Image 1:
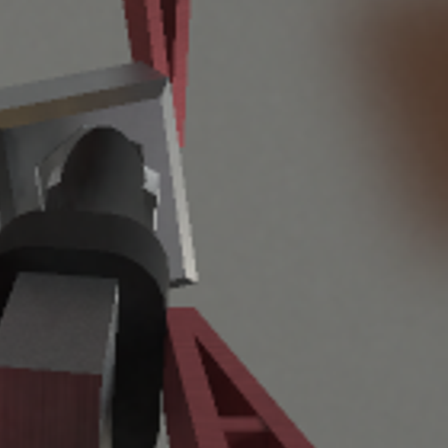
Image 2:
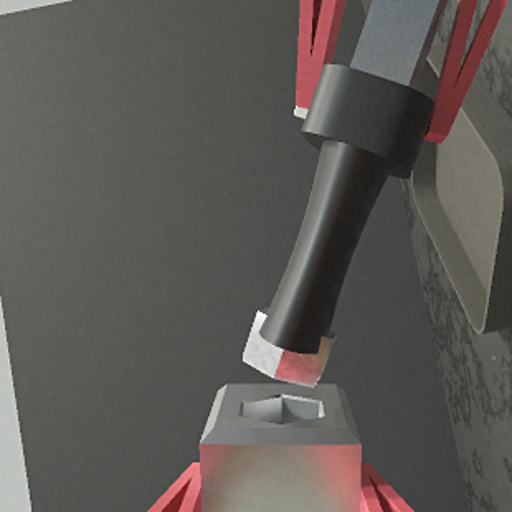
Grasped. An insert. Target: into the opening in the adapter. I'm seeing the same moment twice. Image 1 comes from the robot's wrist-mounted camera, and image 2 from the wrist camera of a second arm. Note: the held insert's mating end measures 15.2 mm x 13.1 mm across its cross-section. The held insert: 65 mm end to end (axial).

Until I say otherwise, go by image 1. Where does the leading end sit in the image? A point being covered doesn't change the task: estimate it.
(105, 198)
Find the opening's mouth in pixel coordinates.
(93, 185)
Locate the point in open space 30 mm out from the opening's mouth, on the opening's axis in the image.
(158, 253)
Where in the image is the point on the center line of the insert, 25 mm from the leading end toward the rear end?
(87, 274)
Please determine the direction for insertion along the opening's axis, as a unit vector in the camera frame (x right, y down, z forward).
[-0.24, -0.18, 0.96]
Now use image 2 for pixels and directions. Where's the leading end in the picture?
(281, 370)
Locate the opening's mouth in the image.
(281, 408)
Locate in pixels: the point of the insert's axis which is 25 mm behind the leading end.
(331, 229)
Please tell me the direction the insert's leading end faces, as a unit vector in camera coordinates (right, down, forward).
[-0.33, 0.92, 0.22]
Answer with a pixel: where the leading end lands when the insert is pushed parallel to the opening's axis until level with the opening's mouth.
(281, 408)
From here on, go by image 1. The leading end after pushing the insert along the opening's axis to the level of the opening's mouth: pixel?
(92, 185)
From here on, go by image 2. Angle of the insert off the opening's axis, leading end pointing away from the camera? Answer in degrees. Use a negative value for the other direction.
-1.0
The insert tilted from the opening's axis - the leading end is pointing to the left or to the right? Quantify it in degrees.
19.0° left
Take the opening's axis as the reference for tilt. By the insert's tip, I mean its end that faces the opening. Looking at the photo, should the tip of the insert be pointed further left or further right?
It should be pointed further right.
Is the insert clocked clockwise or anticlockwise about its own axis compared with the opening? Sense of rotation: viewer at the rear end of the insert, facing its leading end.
clockwise
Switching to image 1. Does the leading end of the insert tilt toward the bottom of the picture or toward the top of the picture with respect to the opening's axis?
up
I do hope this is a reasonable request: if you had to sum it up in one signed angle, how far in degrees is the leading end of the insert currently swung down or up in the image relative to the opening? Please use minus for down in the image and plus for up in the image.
+3.8°
